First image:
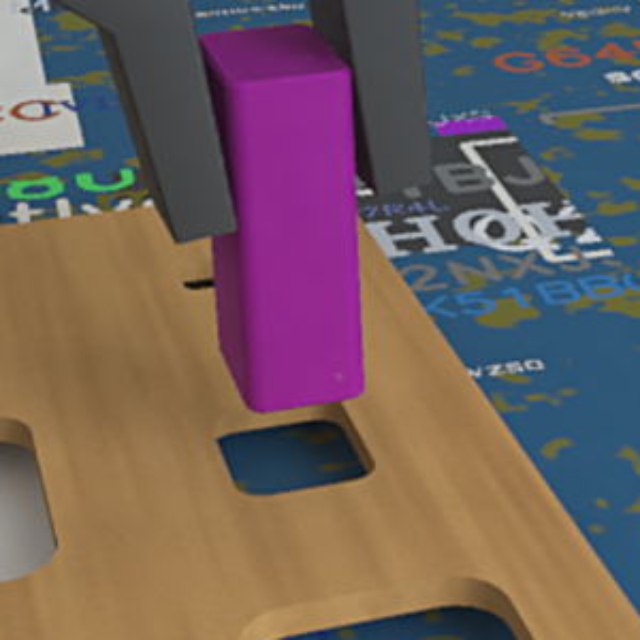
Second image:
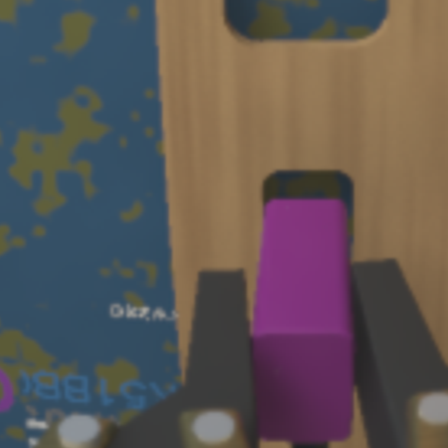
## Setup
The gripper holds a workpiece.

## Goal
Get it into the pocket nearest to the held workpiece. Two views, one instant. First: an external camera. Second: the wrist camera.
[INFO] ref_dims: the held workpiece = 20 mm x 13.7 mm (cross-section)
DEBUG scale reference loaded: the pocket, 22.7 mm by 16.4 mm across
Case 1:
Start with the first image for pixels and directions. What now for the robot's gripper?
It's lined up and straight, so push it straight in.
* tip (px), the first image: [290, 370]
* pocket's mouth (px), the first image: [290, 442]
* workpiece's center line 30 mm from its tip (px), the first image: [275, 125]
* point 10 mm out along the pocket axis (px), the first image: [285, 366]
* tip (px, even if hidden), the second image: [305, 249]
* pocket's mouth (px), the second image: [308, 226]
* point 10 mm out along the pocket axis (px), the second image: [307, 254]
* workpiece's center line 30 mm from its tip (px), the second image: [303, 353]
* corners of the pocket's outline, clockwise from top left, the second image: [261, 170], [354, 169], [353, 279], [264, 280]
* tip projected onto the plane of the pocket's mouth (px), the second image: [306, 222]
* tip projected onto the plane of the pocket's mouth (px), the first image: [294, 445]
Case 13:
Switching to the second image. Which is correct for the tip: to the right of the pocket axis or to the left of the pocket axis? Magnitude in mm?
left, 0.4 mm
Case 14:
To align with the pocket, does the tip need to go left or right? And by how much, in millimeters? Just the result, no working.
right, 0.4 mm
